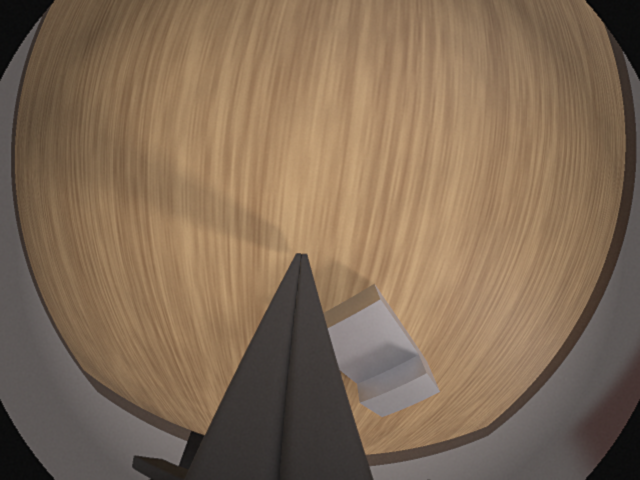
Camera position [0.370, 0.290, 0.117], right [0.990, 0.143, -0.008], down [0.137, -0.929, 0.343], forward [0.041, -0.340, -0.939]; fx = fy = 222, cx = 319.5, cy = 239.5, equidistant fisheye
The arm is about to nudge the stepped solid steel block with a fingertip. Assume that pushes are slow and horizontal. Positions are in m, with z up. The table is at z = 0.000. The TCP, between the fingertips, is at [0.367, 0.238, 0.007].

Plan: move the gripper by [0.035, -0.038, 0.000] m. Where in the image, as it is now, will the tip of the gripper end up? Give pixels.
[350, 319]

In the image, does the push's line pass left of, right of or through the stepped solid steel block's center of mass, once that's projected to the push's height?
Through it

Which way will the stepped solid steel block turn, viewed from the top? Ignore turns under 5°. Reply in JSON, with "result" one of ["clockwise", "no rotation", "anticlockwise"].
{"result": "no rotation"}

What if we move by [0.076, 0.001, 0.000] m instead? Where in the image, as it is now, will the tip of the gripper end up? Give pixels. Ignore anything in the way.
[427, 272]

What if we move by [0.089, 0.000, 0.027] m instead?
[464, 299]
